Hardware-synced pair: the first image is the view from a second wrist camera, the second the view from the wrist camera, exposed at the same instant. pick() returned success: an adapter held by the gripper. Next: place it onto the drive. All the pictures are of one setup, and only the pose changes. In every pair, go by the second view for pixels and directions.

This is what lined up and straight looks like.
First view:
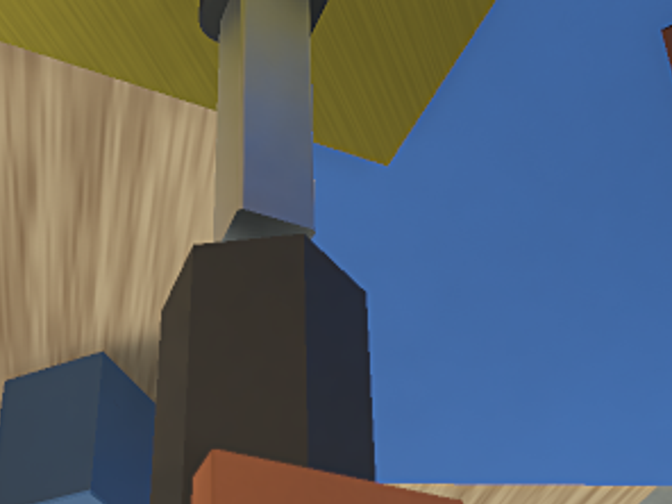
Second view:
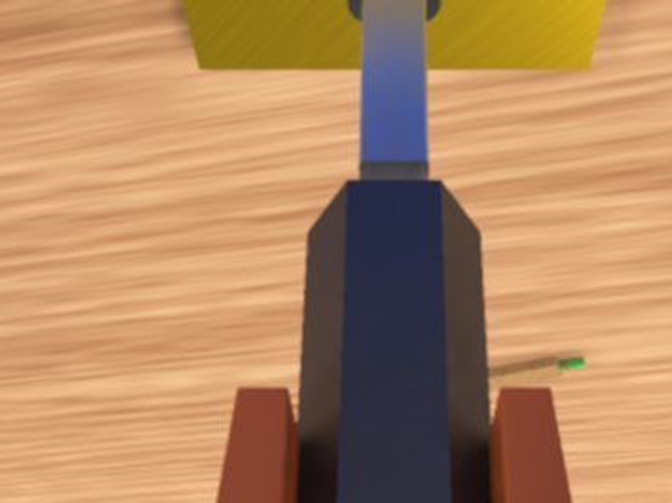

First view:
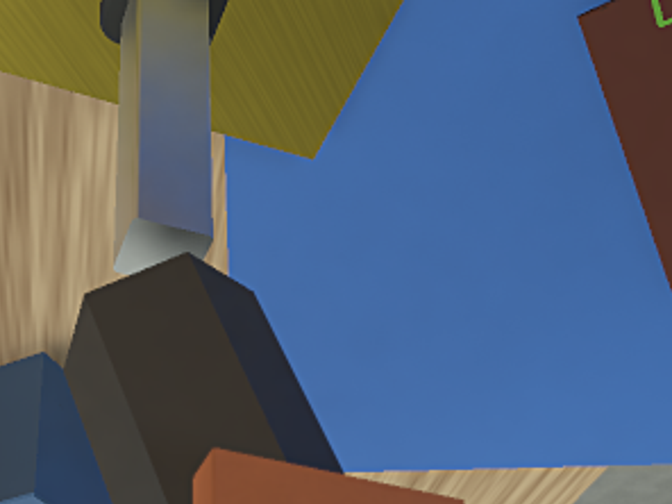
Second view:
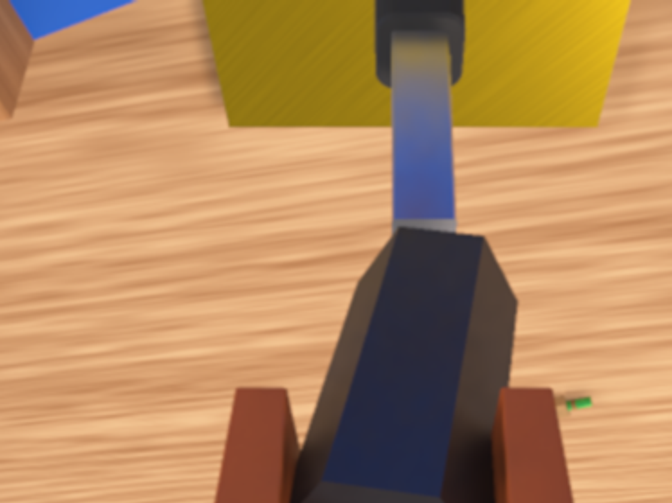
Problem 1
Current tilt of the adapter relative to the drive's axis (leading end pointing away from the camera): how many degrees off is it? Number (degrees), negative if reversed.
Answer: +17
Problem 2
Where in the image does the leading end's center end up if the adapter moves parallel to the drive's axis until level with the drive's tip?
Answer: (435,240)

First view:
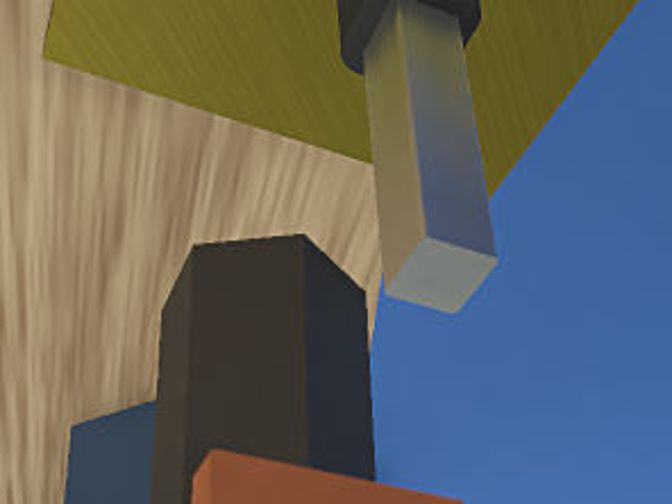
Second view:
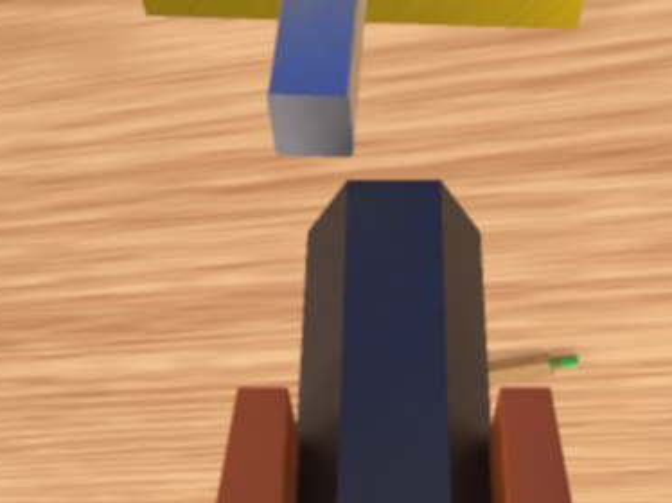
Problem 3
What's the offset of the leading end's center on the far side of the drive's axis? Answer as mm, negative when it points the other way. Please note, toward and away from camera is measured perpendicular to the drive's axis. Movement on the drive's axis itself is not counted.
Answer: +16.3
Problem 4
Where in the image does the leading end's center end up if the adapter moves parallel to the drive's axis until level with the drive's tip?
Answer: (394,226)

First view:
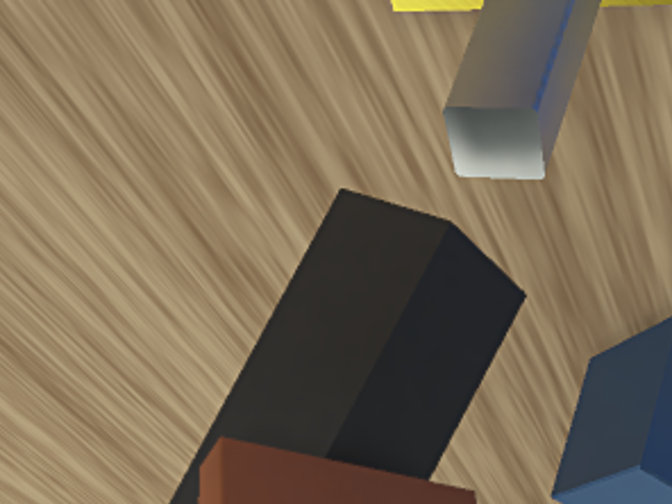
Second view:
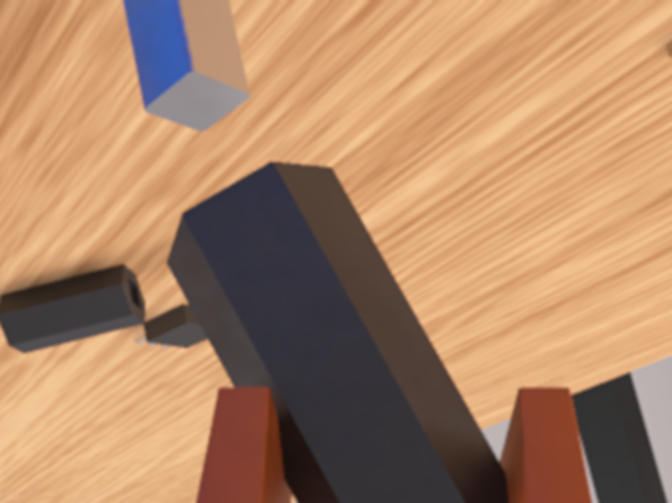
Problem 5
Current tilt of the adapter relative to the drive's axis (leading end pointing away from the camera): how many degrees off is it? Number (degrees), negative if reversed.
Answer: -3
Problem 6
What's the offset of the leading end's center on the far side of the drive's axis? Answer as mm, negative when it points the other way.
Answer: +2.2
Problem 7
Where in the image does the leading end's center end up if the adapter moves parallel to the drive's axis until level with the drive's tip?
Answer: (225,108)

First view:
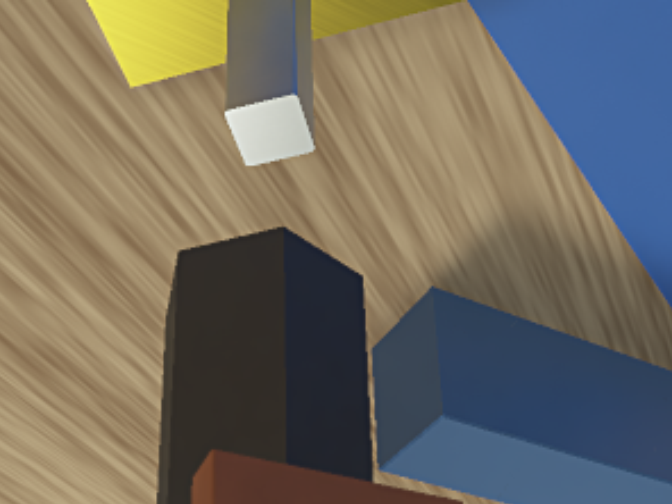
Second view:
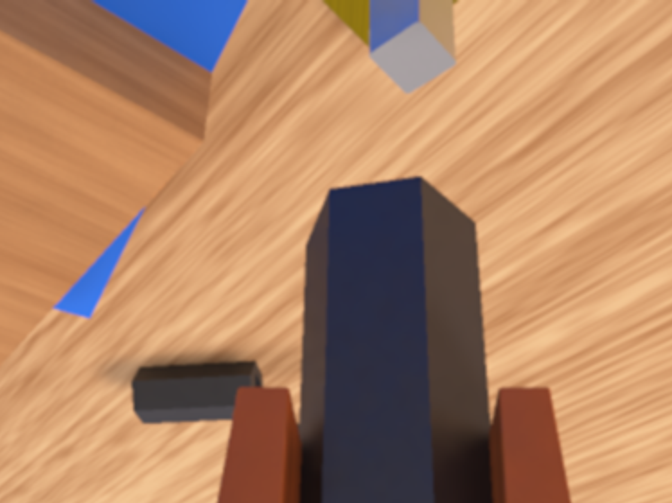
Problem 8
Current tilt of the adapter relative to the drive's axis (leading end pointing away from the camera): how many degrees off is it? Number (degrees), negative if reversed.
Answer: 0
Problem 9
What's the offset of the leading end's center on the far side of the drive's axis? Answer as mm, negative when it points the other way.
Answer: +2.5
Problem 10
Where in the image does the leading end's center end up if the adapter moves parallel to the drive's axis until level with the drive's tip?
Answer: (389,73)

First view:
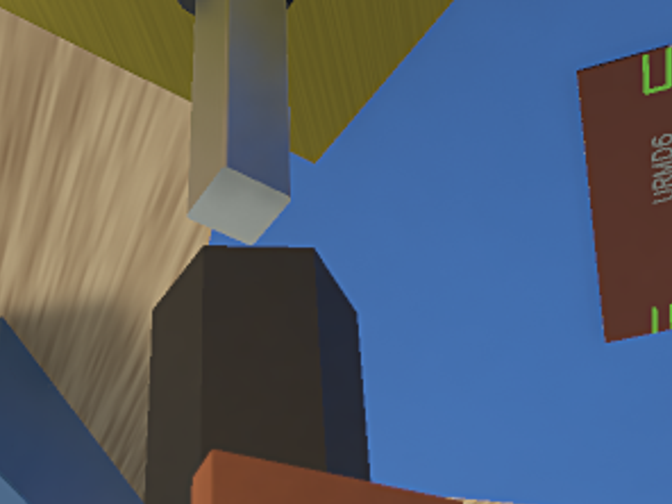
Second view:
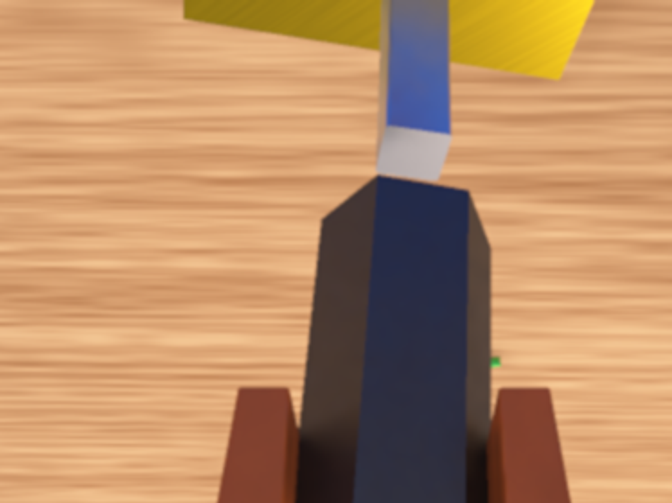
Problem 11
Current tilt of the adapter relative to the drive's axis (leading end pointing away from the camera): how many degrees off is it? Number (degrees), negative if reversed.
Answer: 0
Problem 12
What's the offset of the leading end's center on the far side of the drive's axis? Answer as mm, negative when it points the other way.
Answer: -1.9
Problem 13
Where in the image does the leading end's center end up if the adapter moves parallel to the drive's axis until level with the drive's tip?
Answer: (408,144)
